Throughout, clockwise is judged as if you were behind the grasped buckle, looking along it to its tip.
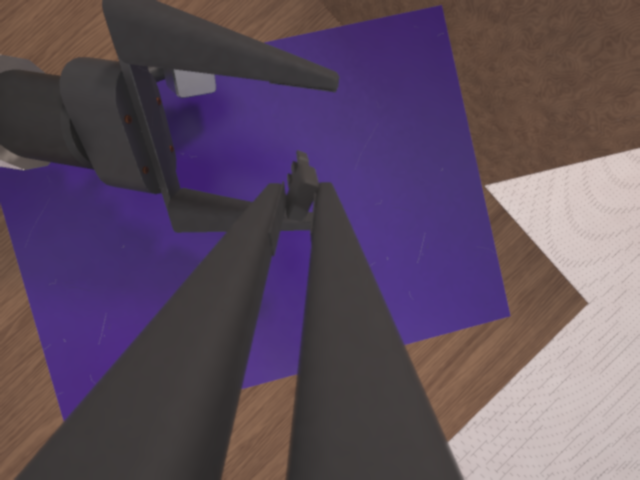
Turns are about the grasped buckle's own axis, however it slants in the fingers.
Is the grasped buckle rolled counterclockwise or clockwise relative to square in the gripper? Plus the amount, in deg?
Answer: Clockwise, 26°

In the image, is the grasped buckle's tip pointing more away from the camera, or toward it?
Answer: Away

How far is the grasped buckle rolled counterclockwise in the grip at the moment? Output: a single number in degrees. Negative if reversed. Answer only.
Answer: -26
